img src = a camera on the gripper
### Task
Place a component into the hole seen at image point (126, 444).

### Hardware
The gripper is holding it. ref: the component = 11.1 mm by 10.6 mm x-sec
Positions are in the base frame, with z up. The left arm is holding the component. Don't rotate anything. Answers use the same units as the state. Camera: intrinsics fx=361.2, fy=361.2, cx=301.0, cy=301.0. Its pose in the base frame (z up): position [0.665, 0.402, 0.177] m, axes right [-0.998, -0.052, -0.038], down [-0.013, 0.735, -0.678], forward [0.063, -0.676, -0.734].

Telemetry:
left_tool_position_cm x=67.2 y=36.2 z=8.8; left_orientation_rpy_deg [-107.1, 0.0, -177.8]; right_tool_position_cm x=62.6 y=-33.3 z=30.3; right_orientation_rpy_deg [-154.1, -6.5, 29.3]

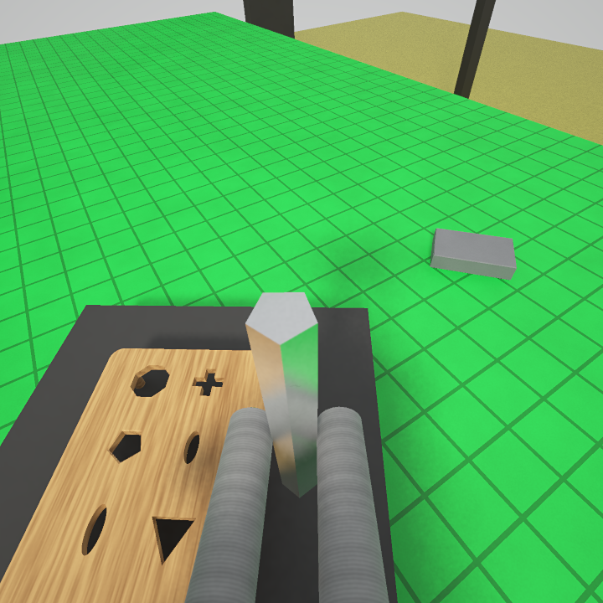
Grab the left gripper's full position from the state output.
x=67.2 y=36.2 z=8.8

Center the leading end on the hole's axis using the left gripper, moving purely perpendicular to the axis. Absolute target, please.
x=73.6 y=35.1 z=8.8

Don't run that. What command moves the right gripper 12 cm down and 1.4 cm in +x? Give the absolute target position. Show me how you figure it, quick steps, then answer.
Now at x=62.6 y=-33.3 z=30.3
Move by x=1.4 y=0.0 z=-12.0
x: 62.6 + 1.4 = 64.0
y: -33.3 + 0.0 = -33.3
z: 30.3 - 12.0 = 18.3
Answer: x=64.0 y=-33.3 z=18.3
